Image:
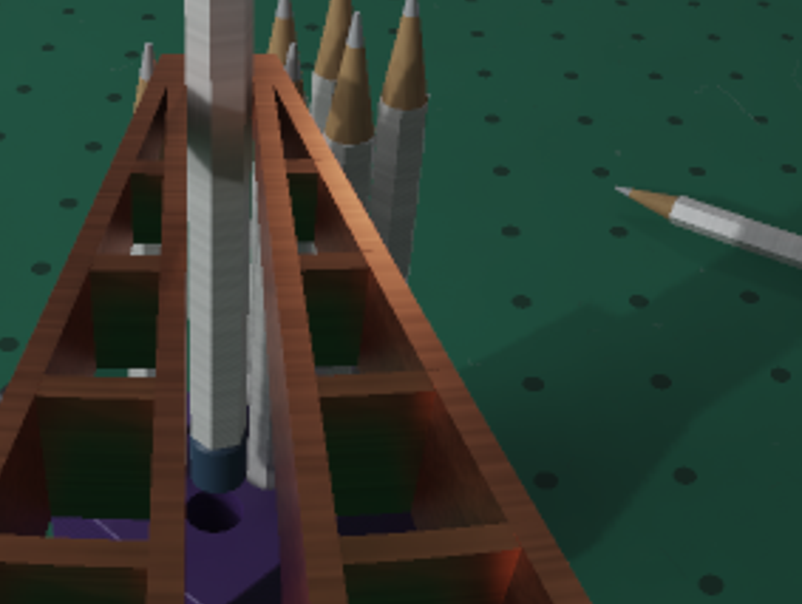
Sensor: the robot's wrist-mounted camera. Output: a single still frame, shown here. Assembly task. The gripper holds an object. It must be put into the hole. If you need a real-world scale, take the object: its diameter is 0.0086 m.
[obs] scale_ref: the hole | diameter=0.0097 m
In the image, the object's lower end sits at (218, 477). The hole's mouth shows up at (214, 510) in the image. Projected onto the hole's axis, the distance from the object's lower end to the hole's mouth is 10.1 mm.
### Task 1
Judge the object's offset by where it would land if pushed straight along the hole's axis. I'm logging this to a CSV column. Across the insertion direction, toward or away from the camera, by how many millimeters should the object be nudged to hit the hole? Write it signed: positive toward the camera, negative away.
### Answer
-1.1
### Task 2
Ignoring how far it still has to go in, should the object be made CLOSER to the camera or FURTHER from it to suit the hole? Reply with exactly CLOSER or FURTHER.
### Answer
FURTHER
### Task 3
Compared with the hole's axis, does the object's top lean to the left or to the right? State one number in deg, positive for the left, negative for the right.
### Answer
1
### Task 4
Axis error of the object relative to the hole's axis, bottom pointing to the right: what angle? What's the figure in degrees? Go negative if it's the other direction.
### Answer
1
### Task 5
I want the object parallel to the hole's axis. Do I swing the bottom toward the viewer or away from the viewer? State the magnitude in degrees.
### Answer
0°
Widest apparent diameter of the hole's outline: 59 px
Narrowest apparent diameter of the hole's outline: 43 px
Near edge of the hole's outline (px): (213, 532)
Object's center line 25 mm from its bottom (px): (218, 369)
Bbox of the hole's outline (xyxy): [184, 489, 243, 532]
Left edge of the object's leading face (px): (197, 477)
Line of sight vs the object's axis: 41°
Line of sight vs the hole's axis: 39°
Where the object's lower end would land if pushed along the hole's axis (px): (217, 515)
